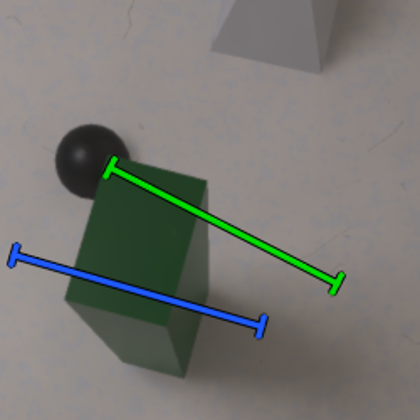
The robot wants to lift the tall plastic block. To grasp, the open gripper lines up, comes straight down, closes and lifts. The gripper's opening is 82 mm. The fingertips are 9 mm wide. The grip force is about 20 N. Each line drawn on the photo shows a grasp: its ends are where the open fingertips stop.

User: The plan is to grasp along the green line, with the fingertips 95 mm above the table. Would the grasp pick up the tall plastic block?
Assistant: No
